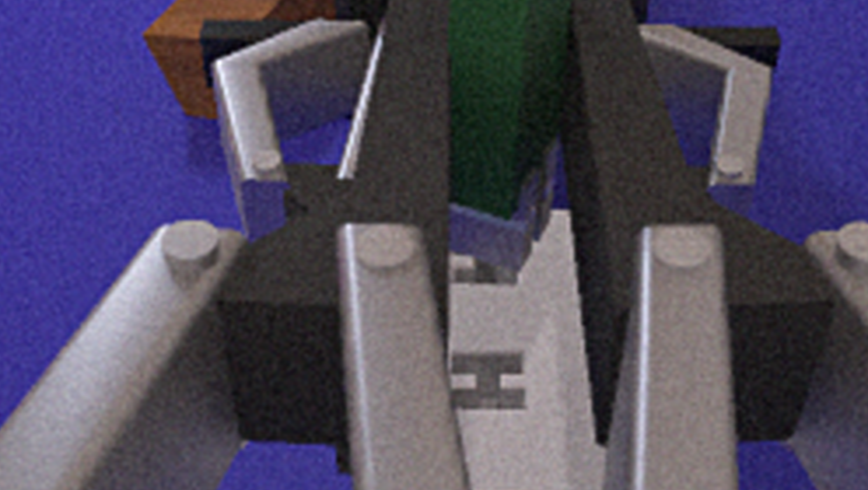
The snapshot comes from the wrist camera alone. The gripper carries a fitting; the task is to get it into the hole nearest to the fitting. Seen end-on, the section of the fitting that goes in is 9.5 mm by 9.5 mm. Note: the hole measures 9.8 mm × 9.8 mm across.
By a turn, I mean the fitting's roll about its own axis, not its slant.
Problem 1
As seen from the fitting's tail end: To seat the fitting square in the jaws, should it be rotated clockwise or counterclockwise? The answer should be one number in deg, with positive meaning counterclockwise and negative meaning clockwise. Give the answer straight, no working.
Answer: 24
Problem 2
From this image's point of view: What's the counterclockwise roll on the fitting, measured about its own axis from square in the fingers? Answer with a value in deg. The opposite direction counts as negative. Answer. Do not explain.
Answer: -24
